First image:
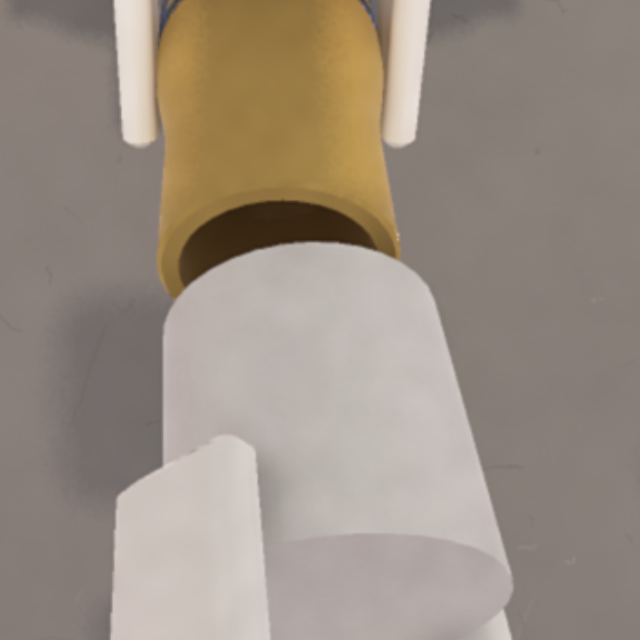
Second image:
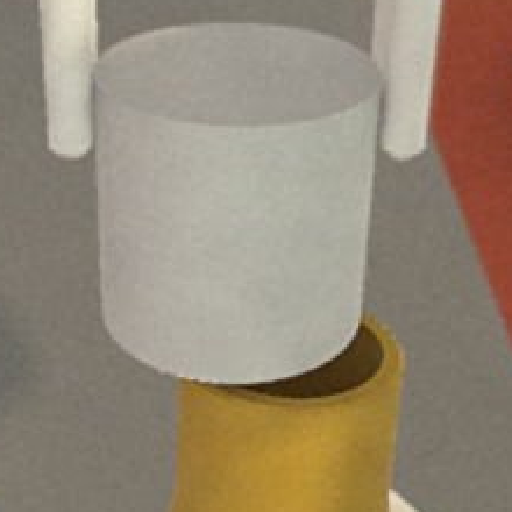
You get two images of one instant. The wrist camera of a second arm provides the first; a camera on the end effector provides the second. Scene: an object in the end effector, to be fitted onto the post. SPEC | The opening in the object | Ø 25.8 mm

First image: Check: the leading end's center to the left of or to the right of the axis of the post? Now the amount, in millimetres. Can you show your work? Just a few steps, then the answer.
Leading end at x=299, y=332, post at x=278, y=268
Gap along the axis ≈ 3.0 mm
Pushed straight on, it lands at x=297, y=309
Its miss has a component of 17.3 px right
Scale that way ≈ 9.6 px/mm
Offset = 17.3 / 9.6 = 1.8 mm
Final answer: Right, 1.8 mm
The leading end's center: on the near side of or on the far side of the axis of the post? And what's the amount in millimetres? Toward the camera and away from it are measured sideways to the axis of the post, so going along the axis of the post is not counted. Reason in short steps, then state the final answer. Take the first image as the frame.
The first image: leading end at x=299, y=332, post at x=278, y=268
The second image: leading end at x=231, y=307, post at x=290, y=346
Let g be the gap along the axis, d the offset away from the first image's camera, and s the offset to the right in the first image
s ≈ 1.8 mm
In the first image it looks 6.7 mm out along the axis: 0.78 g + 0.63 d - 0.01 s = 6.7
In the second image it looks -6.9 mm across the axis (right is positive): -0.84 d - 0.54 s = -6.9
Solving: g = 2.9 mm, d = 7.1 mm
Final answer: Far side, 7.1 mm
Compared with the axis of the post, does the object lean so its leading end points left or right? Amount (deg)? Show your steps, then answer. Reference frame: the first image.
Leading end at x=299, y=332
20 mm back along its center line: x=324, y=514
If it were straight, that would be at x=311, y=518
The difference has a component of 12.3 px right
At about 11.32 px/mm, that's 12.3 / 11.32 = 1.1 mm
Its rear end leans asin(1.1 / 20) = 3° that way, so its leading end points left
Final answer: Left, 3 degrees
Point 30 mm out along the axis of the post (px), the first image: x=292, y=569
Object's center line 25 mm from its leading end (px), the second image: x=235, y=98
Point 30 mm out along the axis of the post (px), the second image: x=307, y=85
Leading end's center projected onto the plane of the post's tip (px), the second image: x=230, y=331
